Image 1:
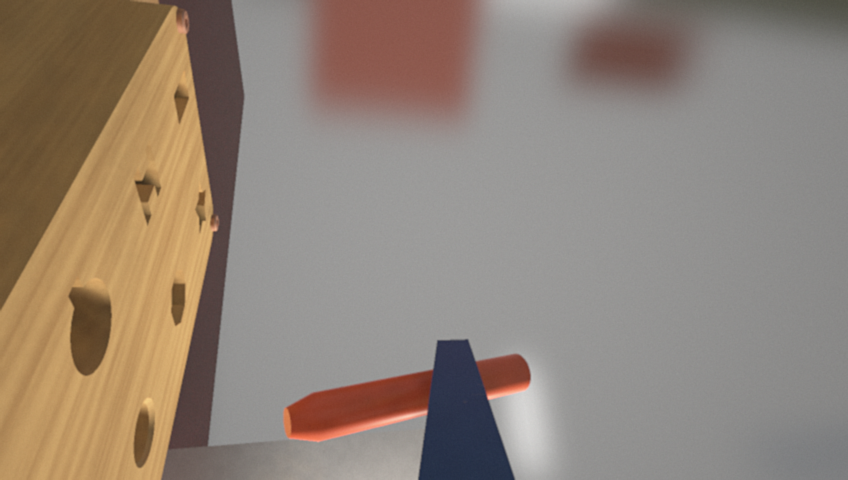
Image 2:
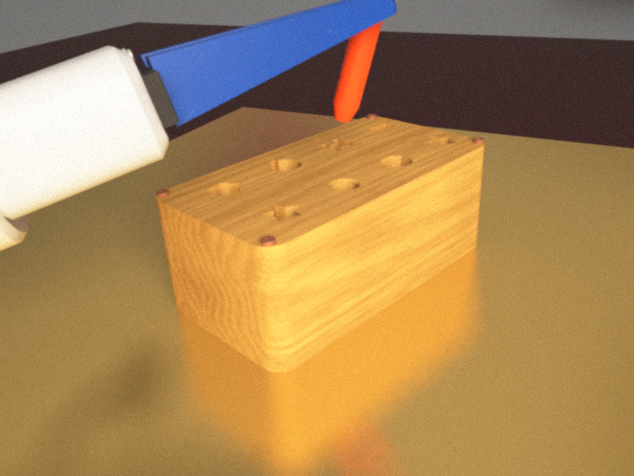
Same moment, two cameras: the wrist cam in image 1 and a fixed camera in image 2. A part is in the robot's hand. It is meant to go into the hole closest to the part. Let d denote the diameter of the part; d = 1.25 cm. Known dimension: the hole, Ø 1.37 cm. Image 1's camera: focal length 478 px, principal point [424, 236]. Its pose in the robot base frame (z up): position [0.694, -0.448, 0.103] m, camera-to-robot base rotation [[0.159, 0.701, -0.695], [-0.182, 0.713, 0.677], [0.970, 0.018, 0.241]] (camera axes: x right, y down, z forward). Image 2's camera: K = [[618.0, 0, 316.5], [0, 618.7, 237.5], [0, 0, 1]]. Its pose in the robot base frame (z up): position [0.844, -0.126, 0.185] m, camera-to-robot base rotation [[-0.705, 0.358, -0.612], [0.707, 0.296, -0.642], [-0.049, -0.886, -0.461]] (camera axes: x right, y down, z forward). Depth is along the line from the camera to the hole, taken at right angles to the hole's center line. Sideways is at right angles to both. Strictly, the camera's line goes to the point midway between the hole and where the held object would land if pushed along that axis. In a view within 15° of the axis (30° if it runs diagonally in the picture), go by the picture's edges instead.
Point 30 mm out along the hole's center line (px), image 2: [342, 126]
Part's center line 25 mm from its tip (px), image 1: [375, 403]
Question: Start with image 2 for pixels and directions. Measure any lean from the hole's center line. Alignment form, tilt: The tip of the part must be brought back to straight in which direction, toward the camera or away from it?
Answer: The tip must be brought back 3° away from the camera.
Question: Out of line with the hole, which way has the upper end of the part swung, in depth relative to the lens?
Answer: Away from the lens
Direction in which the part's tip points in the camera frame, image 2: [-0.24, 0.88, 0.41]
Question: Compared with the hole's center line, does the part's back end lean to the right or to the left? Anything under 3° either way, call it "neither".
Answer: Right
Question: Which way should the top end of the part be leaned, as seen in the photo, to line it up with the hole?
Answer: Left
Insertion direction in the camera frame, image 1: [-0.97, -0.02, -0.24]
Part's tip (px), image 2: [341, 119]
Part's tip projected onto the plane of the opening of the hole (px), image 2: [343, 184]
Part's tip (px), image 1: [287, 422]
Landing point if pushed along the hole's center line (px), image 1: [144, 433]
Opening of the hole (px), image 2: [344, 184]
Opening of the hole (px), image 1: [144, 432]
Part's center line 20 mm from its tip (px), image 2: [352, 78]
